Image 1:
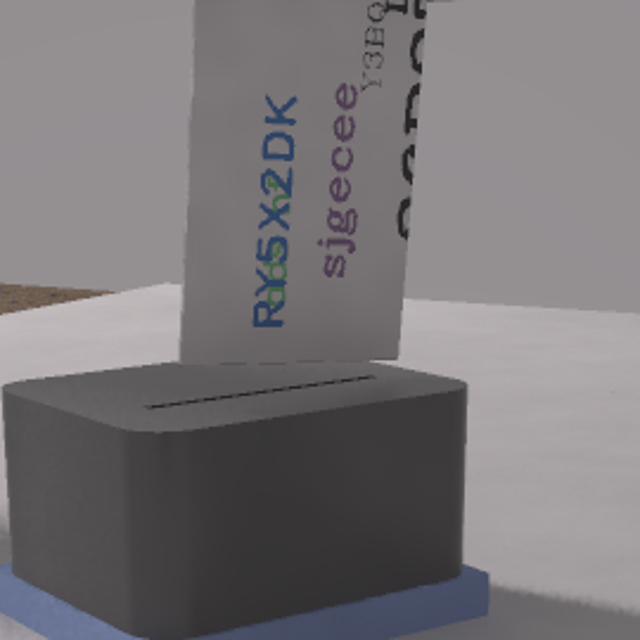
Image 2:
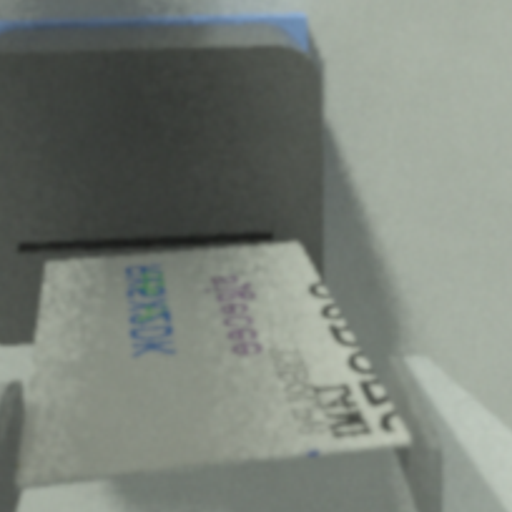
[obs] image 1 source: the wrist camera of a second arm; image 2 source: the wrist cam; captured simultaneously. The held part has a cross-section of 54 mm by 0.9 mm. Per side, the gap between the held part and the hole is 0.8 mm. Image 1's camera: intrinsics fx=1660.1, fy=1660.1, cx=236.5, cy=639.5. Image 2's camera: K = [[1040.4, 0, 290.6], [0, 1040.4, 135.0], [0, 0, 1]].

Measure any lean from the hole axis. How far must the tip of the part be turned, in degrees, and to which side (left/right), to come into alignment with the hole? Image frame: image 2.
5 degrees, right
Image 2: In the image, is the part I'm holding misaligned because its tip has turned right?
No
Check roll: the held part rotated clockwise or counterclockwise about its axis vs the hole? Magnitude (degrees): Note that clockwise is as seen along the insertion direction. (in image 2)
0 degrees
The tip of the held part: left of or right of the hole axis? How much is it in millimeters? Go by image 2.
right, 6.1 mm
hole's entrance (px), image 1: (265, 391)
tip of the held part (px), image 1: (293, 362)
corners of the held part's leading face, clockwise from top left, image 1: (184, 365), (390, 359), (393, 360), (186, 366)
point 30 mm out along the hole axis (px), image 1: (264, 238)
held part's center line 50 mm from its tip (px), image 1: (309, 101)
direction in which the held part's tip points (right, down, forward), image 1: [-0.05, 0.96, 0.28]
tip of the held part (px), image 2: (175, 253)
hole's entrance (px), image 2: (147, 242)
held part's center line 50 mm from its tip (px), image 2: (195, 352)
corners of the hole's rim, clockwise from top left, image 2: (17, 242), (273, 231), (273, 242), (18, 253)
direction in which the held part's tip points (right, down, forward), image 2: [-0.18, -0.22, 0.96]
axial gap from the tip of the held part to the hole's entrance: 5.3 mm
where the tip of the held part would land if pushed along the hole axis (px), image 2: (175, 245)
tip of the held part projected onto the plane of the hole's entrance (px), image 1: (293, 388)
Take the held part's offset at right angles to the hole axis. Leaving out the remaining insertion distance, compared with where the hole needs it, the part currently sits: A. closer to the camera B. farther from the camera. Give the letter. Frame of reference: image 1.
B
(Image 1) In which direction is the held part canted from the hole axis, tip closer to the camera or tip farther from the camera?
closer
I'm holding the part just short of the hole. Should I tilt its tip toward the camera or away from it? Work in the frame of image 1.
Away from the camera.
